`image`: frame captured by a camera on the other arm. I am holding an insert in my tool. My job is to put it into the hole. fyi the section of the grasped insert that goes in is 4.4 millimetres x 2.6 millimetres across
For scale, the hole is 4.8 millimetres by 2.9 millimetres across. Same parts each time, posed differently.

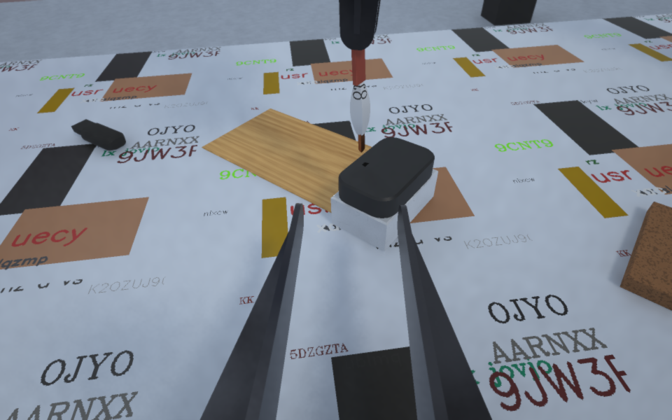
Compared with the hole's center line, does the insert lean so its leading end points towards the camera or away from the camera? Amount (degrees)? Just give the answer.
Towards, 1°

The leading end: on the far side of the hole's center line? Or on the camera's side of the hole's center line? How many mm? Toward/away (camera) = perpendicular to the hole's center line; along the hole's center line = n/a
Far side, 1.6 mm

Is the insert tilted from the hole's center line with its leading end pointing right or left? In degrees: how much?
Right, 3°
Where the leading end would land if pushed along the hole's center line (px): (361, 162)

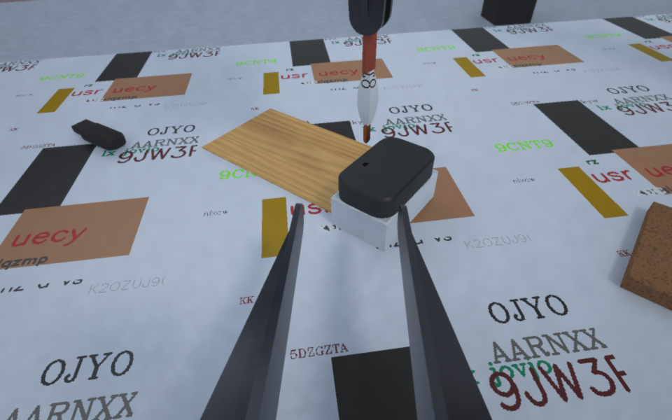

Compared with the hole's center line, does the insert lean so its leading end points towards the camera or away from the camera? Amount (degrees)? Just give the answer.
Towards, 1°

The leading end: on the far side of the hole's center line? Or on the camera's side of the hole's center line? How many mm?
Camera's side, 0.1 mm

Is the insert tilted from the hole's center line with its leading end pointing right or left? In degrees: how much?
0°
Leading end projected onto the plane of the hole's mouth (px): (365, 164)
